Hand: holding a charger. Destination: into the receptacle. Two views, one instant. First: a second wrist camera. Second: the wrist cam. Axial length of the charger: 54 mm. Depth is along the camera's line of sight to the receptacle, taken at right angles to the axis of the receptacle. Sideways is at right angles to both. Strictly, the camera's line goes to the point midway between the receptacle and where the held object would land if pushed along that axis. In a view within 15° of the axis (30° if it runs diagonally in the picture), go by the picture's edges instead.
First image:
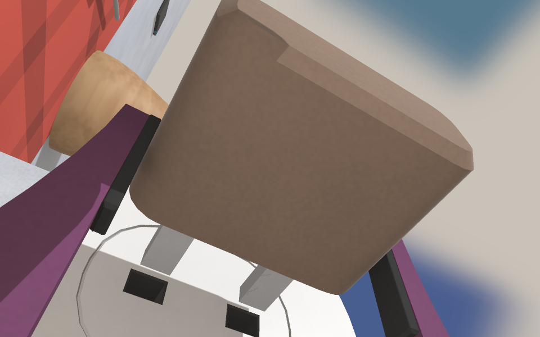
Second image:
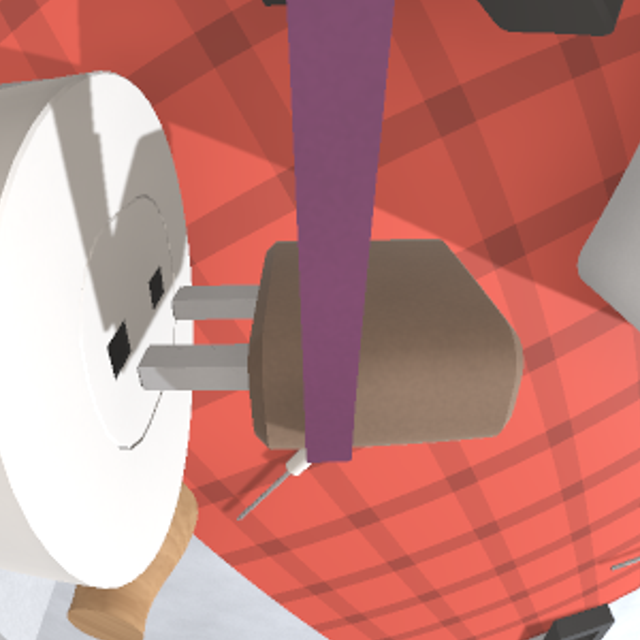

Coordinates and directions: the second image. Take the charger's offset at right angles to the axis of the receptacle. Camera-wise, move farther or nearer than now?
Nearer

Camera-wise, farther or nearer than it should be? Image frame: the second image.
Farther

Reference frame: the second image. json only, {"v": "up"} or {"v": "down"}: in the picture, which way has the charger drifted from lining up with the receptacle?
{"v": "down"}

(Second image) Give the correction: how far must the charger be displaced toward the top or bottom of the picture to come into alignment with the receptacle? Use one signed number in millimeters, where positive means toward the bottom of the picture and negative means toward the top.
-2.8 mm
